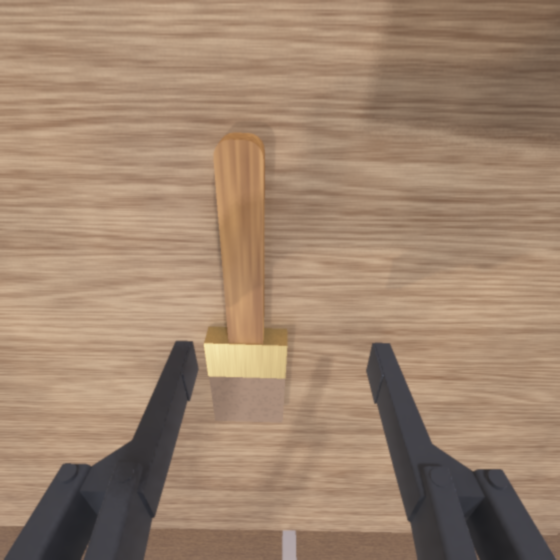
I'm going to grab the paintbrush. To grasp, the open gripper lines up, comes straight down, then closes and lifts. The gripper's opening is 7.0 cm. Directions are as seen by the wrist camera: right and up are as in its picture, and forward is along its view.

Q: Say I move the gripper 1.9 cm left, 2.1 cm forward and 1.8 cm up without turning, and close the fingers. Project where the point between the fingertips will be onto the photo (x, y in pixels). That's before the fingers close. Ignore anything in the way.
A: (241, 308)

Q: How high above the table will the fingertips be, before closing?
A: 1.5 cm

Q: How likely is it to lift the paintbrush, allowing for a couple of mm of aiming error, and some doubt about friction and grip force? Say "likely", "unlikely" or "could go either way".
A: unlikely

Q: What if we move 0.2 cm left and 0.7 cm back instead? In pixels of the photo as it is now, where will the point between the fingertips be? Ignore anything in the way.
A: (278, 360)

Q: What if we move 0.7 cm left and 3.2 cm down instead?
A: (264, 435)
